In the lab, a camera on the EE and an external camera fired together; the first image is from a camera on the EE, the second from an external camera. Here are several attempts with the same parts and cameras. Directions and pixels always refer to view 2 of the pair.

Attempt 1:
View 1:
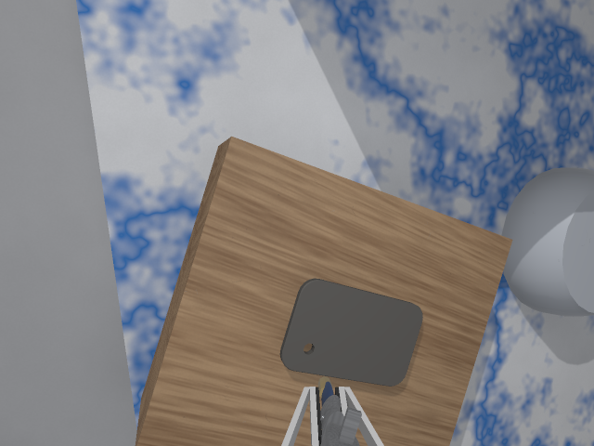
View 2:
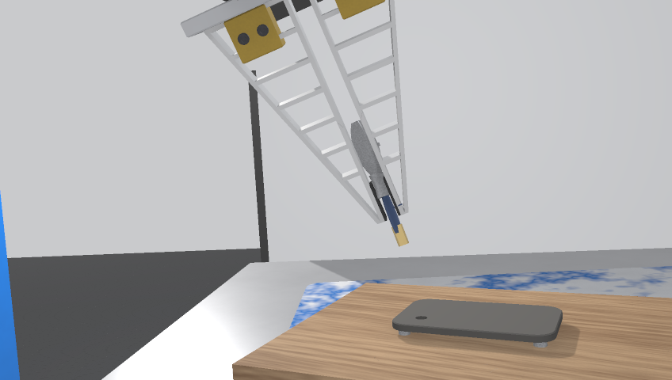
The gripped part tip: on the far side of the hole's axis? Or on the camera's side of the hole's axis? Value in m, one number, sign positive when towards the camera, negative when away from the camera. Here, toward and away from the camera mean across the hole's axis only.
-0.0018
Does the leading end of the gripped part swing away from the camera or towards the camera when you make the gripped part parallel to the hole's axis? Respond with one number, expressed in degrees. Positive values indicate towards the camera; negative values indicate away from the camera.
-8
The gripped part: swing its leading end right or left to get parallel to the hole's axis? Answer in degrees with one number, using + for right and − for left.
-18
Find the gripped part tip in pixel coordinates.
(403, 244)
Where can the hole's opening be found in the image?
(421, 317)
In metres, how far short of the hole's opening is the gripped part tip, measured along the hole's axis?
0.0307 m

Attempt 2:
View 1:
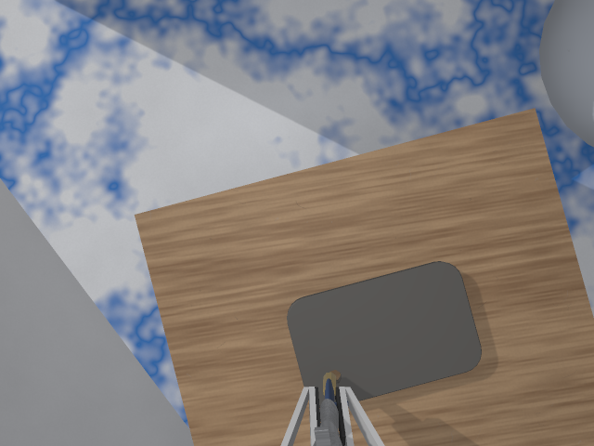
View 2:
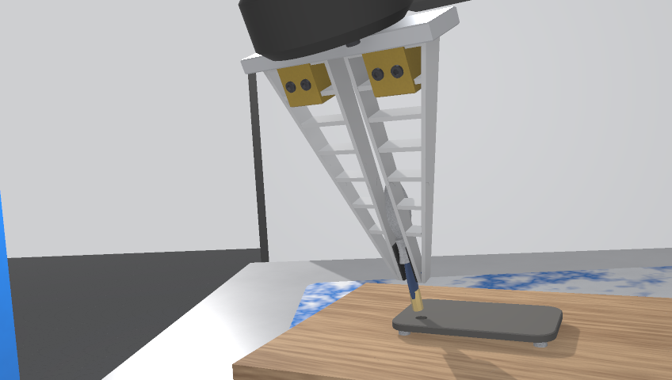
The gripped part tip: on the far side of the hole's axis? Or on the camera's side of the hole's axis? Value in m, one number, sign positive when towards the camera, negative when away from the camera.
-0.0018
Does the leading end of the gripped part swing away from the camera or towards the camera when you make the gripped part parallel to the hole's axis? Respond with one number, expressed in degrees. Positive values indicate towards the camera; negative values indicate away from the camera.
3
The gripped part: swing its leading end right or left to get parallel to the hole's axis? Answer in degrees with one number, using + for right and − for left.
-8
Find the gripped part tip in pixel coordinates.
(418, 309)
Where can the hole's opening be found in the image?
(421, 317)
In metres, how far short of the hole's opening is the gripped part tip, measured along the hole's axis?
0.0030 m

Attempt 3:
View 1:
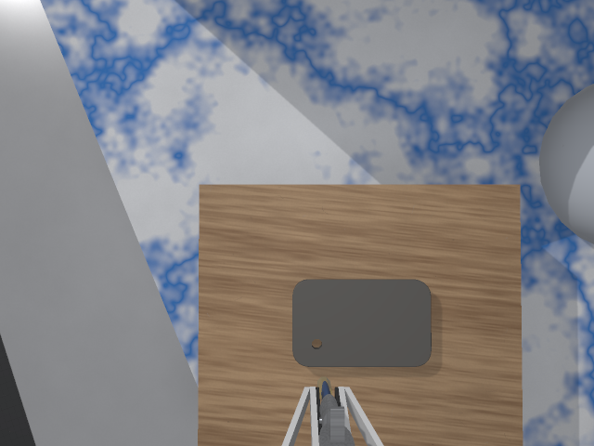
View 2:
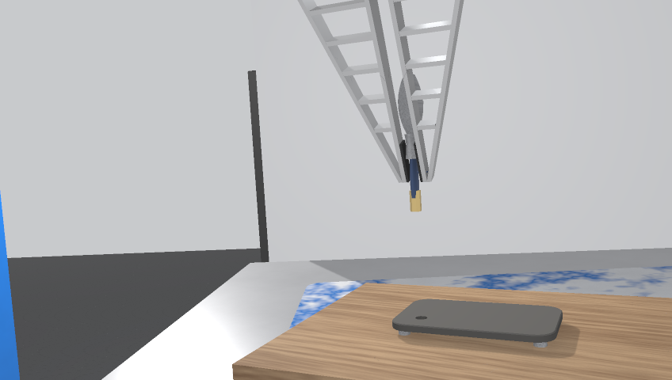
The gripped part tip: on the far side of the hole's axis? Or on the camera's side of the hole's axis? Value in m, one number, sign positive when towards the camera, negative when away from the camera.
0.0000
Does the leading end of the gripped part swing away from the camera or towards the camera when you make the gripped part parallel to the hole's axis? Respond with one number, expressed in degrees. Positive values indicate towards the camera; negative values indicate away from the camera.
0
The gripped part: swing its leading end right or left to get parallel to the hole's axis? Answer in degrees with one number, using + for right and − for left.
0
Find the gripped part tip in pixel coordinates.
(416, 211)
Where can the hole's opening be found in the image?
(421, 317)
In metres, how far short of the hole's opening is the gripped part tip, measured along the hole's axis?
0.0448 m

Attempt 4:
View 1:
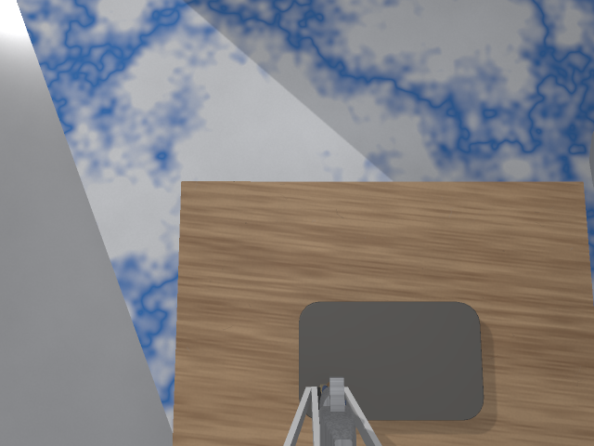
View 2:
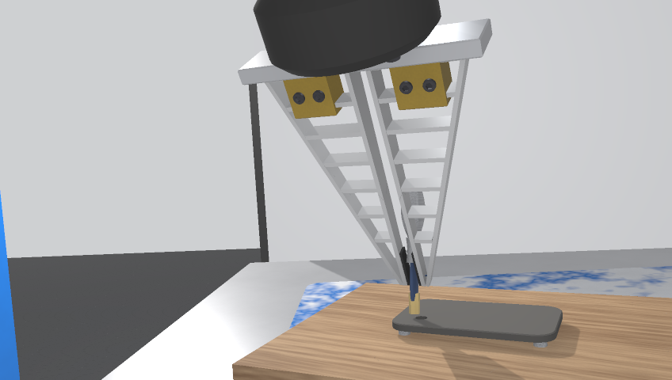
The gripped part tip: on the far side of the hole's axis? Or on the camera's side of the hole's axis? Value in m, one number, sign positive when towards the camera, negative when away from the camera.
-0.0009
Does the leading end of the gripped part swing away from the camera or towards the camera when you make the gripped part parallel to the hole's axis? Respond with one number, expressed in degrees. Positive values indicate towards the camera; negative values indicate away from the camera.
-6
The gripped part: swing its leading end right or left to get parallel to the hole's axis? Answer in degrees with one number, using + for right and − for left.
2
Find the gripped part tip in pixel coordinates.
(414, 313)
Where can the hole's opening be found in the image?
(421, 317)
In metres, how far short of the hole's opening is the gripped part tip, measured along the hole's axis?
0.0017 m

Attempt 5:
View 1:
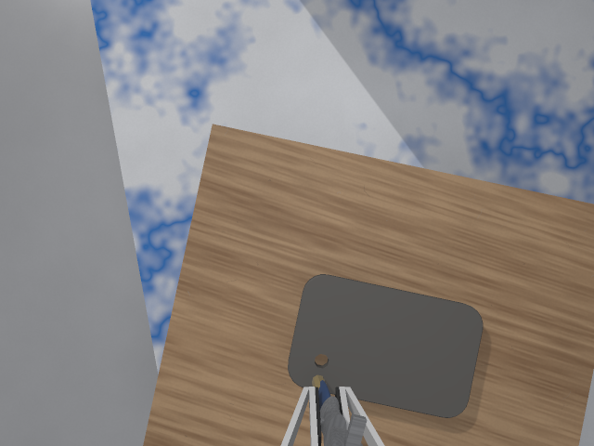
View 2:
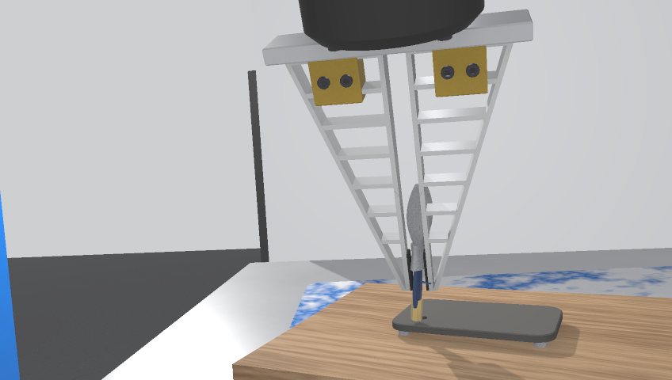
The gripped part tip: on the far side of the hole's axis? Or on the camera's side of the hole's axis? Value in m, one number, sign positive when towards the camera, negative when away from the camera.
0.0062
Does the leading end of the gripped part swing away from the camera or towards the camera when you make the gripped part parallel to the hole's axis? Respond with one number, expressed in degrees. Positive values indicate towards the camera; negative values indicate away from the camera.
3
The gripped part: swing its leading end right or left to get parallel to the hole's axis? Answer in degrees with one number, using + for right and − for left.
5
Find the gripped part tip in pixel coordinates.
(416, 319)
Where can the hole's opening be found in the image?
(421, 317)
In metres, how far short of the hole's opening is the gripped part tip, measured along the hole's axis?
0.0012 m

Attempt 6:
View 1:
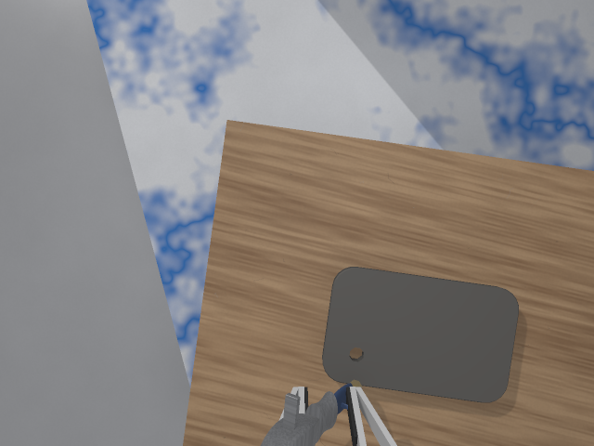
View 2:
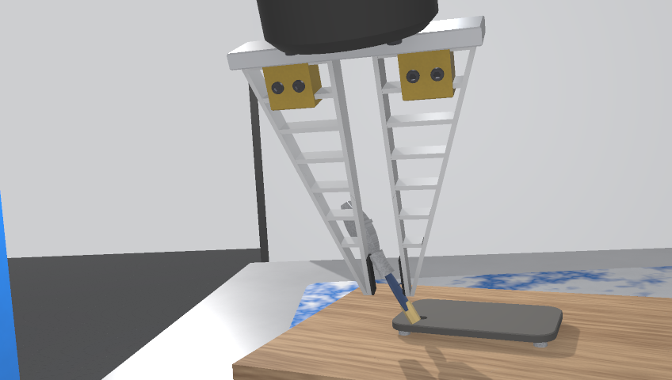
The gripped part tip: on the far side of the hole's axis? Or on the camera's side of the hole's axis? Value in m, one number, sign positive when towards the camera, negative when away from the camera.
0.0101
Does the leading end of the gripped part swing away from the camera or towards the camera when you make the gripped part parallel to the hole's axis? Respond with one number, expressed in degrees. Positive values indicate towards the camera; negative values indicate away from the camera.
-10
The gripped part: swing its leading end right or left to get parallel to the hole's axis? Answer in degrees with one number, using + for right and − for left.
-28
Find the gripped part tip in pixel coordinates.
(415, 321)
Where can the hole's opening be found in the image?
(421, 317)
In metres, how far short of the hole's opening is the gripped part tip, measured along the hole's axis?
0.0015 m
